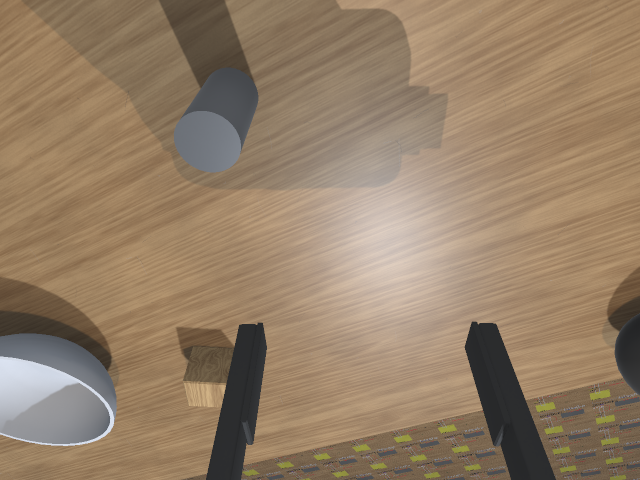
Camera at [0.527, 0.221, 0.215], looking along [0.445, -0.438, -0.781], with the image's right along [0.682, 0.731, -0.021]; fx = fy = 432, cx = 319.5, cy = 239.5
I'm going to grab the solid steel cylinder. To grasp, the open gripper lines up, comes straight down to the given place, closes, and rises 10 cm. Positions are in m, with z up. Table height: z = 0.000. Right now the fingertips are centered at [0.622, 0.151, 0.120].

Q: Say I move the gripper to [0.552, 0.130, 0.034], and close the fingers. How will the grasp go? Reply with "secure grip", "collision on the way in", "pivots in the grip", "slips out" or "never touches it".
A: secure grip

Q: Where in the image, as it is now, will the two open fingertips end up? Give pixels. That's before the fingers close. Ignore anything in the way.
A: [141, 125] and [295, 122]

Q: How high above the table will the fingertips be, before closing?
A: 0.034 m
